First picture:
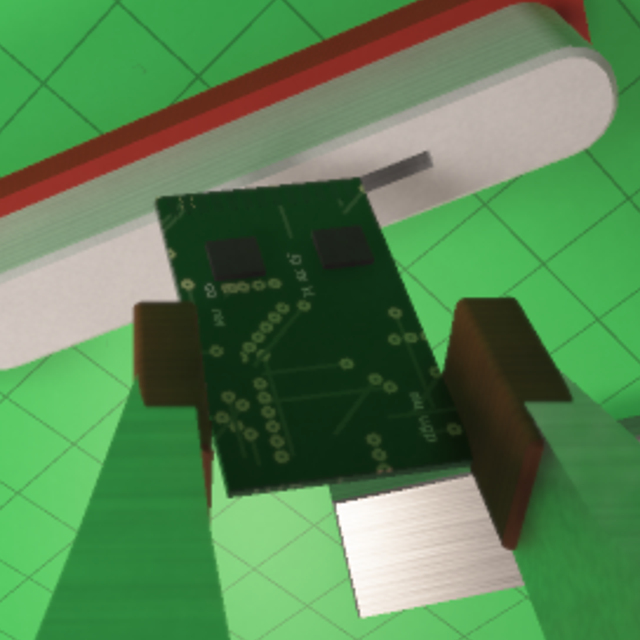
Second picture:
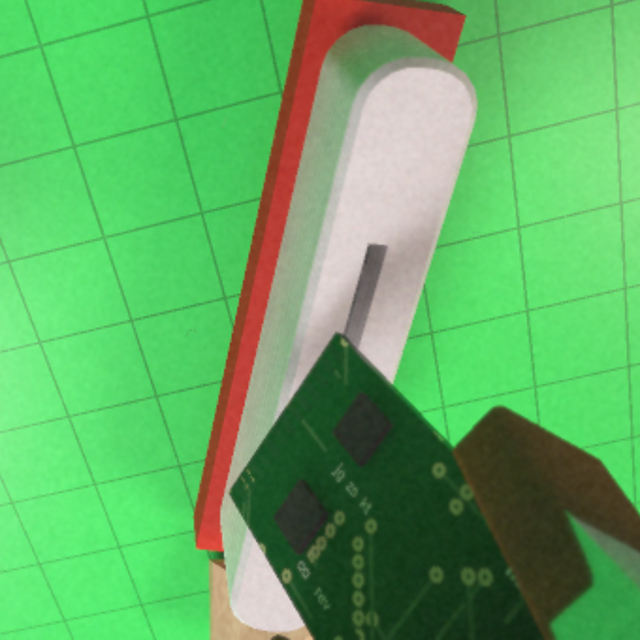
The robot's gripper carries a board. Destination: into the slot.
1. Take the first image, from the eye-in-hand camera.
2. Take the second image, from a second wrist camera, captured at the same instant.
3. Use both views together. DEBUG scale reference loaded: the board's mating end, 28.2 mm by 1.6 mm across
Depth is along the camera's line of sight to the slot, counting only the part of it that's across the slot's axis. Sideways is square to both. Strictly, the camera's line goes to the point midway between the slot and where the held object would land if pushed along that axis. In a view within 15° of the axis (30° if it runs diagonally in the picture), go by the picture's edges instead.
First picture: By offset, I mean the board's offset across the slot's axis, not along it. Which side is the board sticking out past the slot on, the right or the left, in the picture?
left
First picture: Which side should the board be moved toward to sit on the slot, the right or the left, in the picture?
right
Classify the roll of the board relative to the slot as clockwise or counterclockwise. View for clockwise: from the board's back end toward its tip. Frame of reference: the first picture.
Clockwise
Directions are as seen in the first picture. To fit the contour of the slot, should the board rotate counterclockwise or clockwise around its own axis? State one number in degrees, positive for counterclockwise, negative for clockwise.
23
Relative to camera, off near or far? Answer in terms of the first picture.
Near
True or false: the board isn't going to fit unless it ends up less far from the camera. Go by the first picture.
False
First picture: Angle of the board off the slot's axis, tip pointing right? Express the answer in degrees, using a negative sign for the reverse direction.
-2
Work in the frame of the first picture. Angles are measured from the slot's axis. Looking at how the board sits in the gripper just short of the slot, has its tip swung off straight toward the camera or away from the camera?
Its tip has swung 19° toward the camera.
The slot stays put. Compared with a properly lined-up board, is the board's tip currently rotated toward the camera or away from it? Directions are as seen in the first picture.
The tip is rotated 19° toward the camera.
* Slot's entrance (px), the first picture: (332, 197)
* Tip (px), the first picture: (257, 190)
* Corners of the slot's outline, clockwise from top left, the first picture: (233, 226), (429, 149), (434, 166), (240, 242)
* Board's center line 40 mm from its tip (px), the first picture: (338, 435)
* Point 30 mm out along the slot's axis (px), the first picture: (374, 308)
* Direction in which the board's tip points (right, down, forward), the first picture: [-0.16, -0.79, 0.60]
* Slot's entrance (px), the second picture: (353, 334)
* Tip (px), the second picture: (284, 414)
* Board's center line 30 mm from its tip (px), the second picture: (417, 593)
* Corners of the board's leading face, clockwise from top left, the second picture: (335, 330), (343, 333), (235, 493), (227, 491)
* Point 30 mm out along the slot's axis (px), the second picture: (418, 486)
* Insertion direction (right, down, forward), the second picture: [-0.01, -0.39, 0.92]
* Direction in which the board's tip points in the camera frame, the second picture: [-0.34, -0.40, 0.85]
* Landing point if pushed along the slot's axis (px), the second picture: (274, 378)
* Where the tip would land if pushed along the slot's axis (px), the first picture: (250, 164)
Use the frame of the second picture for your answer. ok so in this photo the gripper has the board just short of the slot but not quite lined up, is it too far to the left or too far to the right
too far to the left
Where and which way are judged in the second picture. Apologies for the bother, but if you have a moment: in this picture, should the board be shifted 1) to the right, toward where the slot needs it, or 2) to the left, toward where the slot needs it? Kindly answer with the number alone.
1
